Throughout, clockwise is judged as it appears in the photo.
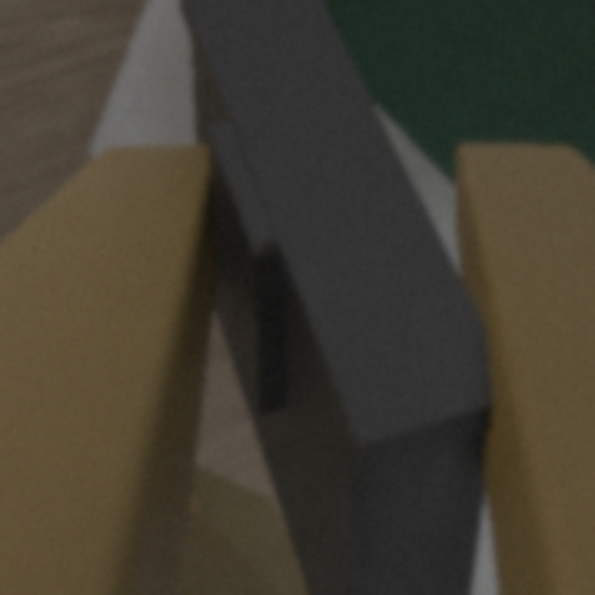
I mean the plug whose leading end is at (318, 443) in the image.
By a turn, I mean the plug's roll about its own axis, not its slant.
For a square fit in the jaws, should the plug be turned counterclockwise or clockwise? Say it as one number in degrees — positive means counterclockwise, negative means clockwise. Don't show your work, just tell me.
-19
